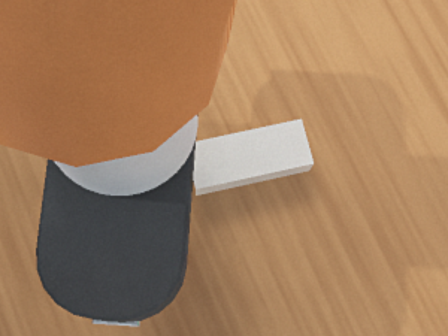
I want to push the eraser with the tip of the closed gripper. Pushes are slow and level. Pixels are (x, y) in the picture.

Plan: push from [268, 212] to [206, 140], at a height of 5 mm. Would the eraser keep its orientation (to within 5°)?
No
